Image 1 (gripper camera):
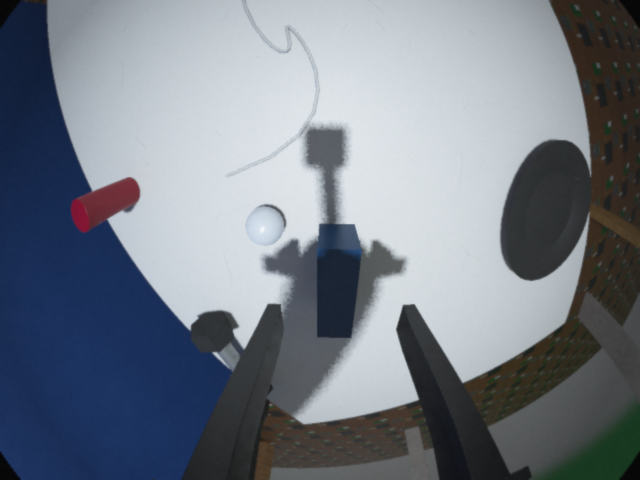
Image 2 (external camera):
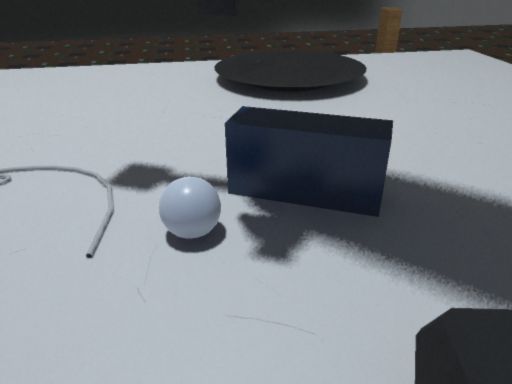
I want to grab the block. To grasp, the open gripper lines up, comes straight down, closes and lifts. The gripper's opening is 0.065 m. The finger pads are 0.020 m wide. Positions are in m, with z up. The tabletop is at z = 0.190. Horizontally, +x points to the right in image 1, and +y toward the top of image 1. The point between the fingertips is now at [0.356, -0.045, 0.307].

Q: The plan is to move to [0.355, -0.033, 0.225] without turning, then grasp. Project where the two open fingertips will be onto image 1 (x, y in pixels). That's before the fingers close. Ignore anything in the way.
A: [295, 234] and [375, 235]

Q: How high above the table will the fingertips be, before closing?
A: 0.035 m

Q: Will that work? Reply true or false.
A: true

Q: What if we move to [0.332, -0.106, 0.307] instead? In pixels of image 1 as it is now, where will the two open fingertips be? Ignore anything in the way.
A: [259, 372] and [348, 376]

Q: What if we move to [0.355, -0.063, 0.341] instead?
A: [276, 386] and [404, 385]
